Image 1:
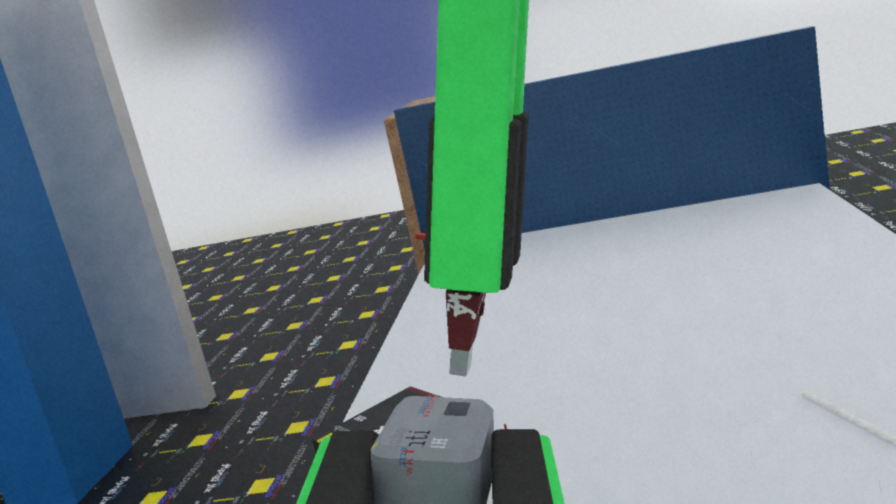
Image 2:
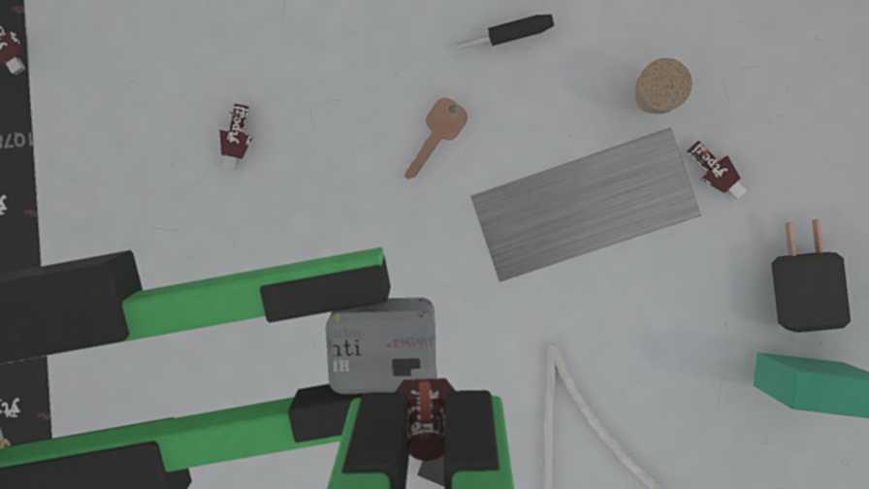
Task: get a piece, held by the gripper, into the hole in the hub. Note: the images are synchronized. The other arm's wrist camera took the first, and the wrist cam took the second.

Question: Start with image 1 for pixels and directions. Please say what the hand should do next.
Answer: Swing the piece's rear end 6 degrees to the left, pivoting on its tip. Move the piece 0.7 mm to the left and 4.7 mm nearer to the camera. Then push it straight in.
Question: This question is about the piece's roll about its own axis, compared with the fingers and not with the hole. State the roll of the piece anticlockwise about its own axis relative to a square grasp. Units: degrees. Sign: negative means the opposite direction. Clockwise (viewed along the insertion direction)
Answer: 0
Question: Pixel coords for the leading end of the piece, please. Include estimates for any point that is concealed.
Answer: (459, 370)
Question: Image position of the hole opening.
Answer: (457, 408)
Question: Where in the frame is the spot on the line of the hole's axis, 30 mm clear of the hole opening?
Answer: (454, 269)
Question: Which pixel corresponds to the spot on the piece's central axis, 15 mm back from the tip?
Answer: (466, 303)
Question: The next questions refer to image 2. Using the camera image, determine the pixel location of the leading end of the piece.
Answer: (424, 375)
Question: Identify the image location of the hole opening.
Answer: (406, 367)
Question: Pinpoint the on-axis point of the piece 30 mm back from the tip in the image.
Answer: (426, 438)
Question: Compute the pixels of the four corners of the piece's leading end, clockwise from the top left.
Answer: (411, 368), (437, 367), (437, 382), (411, 383)
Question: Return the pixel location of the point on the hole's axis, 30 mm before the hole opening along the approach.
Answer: (400, 413)
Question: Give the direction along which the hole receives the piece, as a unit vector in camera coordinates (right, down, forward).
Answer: [0.01, -0.18, 0.98]
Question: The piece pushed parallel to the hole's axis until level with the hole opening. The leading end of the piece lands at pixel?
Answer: (424, 366)
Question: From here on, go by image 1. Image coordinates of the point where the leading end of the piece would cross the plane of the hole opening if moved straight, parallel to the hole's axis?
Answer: (460, 399)
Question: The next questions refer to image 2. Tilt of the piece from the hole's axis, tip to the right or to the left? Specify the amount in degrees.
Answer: Left, 3 degrees
